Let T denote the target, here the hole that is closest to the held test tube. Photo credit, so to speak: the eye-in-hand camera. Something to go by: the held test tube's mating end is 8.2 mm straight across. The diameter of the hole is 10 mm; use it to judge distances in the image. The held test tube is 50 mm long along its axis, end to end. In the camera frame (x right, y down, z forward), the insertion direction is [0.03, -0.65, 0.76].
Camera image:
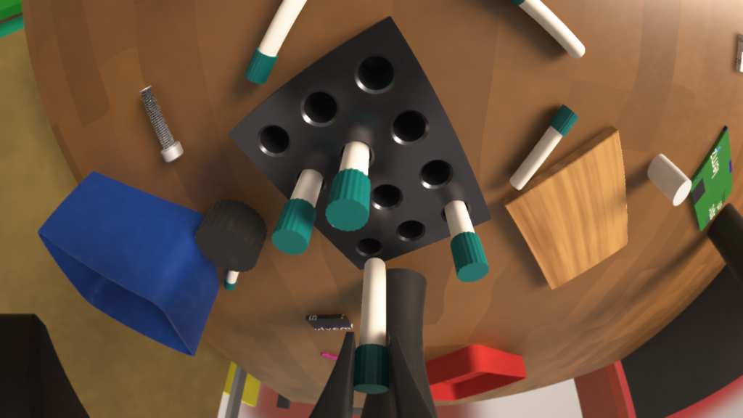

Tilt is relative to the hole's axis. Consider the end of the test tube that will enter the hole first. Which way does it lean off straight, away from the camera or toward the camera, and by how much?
Away from the camera, 5°
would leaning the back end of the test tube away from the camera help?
yes
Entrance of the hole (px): [369, 247]
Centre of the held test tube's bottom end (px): [375, 264]
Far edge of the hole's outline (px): [369, 255]
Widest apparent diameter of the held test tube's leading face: 19 px
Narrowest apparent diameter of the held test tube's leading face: 13 px
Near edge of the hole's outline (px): [369, 239]
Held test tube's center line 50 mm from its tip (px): [370, 388]
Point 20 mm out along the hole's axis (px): [367, 287]
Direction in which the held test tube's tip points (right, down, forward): [0.03, -0.58, 0.82]
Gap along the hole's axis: 9 mm
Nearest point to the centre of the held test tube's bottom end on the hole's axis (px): [368, 263]
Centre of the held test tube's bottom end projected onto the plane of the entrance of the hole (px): [375, 248]
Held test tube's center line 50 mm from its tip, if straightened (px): [371, 391]
